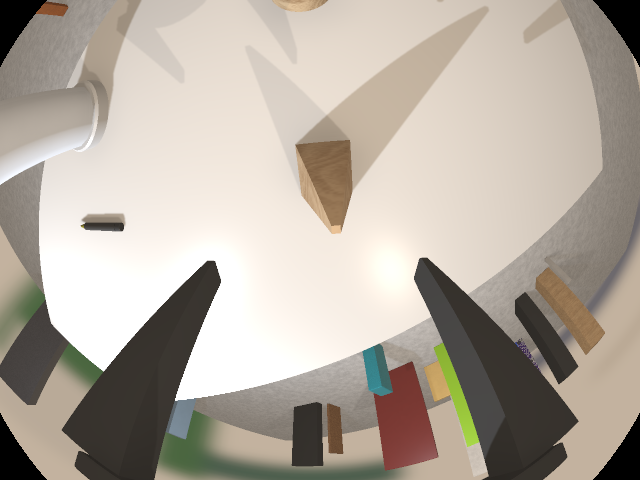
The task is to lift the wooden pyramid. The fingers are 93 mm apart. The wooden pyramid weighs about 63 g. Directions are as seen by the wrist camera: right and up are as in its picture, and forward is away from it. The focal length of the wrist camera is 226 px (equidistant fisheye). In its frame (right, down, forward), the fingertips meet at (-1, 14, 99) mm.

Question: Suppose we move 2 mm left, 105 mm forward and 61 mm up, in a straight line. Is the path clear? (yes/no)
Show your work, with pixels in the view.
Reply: Path of the gripper's tip: (317, 271) to (316, 188)
Height above the table: 126 mm to 5 mm
After 102 mm, the body of the gripper hits the wooden pyramid at (331, 233).
Answer: no

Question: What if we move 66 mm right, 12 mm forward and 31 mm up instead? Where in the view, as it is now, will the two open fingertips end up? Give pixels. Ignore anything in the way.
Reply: (357, 206) and (497, 211)

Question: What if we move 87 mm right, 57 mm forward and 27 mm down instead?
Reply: (375, 297) and (477, 287)

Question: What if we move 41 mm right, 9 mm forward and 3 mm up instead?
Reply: (306, 263) and (472, 257)

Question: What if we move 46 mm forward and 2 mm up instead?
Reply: (247, 259) and (388, 257)
